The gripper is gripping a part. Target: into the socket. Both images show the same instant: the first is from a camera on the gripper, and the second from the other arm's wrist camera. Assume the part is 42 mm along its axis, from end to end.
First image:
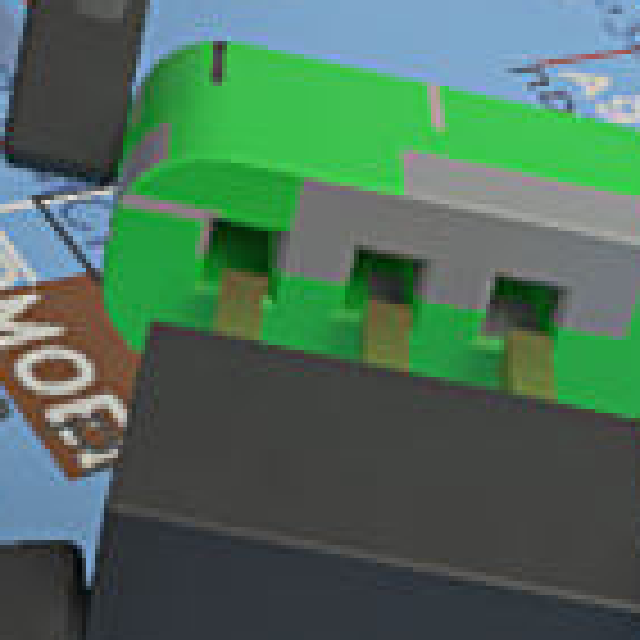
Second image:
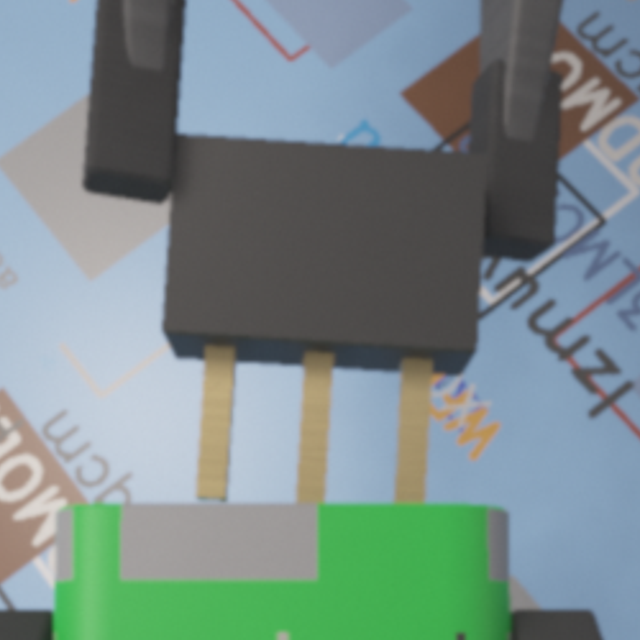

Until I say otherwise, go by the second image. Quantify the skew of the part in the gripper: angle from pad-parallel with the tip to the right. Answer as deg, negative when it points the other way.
0
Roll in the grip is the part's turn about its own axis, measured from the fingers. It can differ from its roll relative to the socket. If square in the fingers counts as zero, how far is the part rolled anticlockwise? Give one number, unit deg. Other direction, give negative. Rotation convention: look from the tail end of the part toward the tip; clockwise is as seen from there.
-15
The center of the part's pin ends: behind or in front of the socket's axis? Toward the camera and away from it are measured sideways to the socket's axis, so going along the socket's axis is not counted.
behind
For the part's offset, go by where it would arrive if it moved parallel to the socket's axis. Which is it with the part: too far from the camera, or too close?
Too far from the camera, 2.5 mm.
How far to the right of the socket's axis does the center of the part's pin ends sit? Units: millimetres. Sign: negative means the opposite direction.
-0.7
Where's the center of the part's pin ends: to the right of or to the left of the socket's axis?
left
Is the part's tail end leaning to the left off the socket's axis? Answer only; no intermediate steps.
no
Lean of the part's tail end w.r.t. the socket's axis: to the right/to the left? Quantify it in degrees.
3° right
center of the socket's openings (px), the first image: (382, 289)
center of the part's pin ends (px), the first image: (384, 321)
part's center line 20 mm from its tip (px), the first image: (379, 451)
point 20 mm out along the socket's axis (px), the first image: (392, 419)
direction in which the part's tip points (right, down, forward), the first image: [0.01, -0.53, 0.85]
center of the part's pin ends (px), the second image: (310, 505)
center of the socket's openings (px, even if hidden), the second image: (315, 510)
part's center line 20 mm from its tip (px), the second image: (319, 343)
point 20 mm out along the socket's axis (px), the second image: (315, 345)
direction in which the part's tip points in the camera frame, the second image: [-0.06, 1.00, -0.07]
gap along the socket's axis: 1.0 mm
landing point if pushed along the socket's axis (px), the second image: (310, 512)
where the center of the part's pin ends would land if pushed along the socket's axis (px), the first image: (383, 316)
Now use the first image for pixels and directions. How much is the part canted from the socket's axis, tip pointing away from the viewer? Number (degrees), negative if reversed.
1
